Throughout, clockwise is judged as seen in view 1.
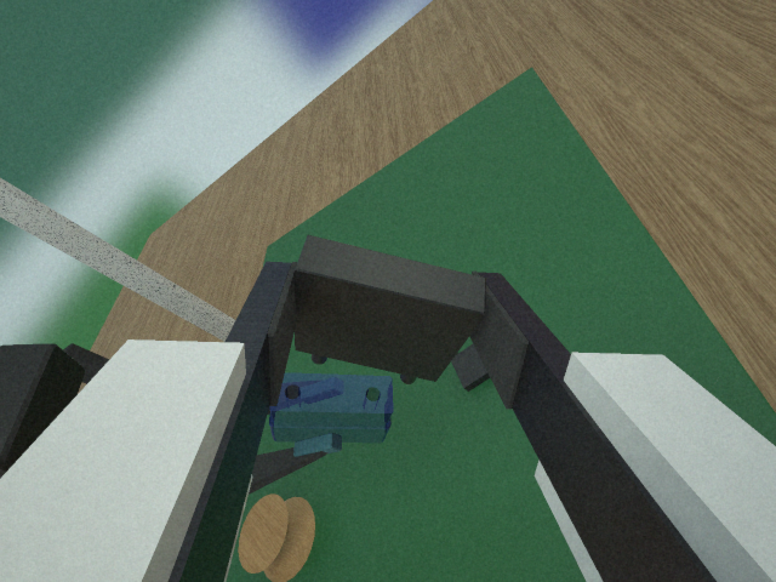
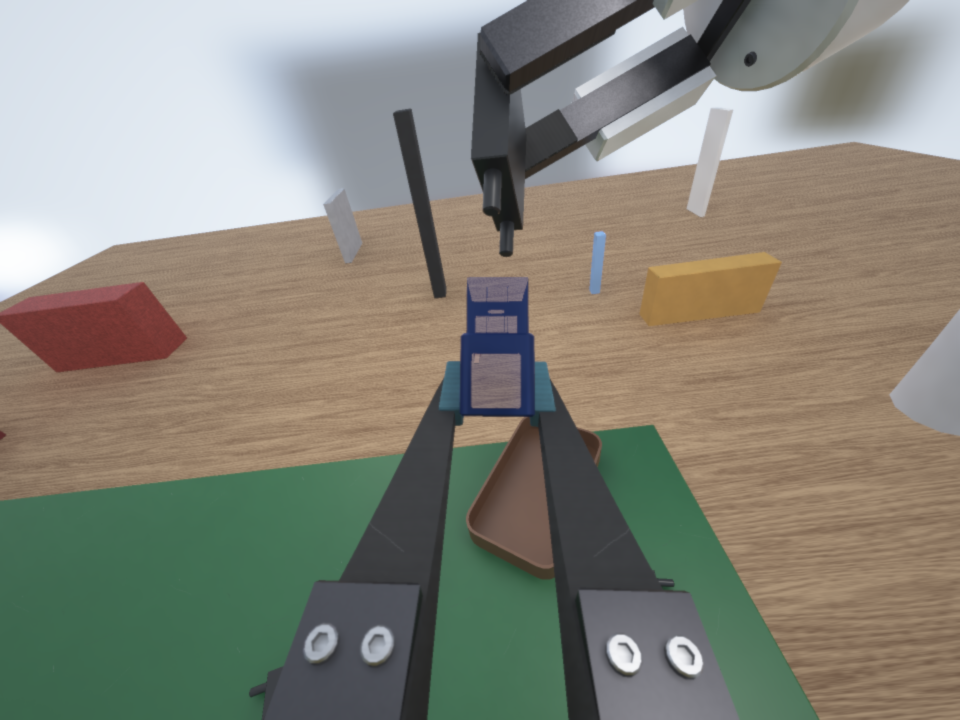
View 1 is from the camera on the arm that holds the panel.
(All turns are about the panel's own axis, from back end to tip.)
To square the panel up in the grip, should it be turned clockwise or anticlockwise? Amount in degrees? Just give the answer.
11° anticlockwise

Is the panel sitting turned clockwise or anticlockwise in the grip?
Clockwise
